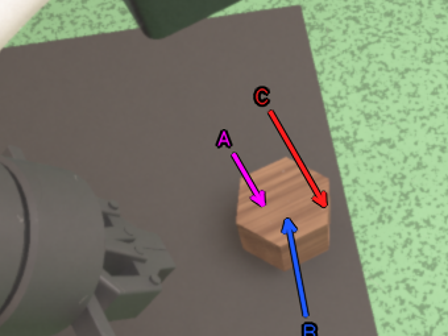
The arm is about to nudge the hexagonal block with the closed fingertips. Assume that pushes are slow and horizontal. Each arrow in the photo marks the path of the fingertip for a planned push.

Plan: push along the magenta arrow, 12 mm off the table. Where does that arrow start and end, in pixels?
From (233, 154) to (262, 204)

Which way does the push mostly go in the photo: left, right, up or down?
down

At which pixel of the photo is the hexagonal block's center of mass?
(285, 214)

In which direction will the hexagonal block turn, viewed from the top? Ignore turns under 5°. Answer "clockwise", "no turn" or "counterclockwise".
counterclockwise
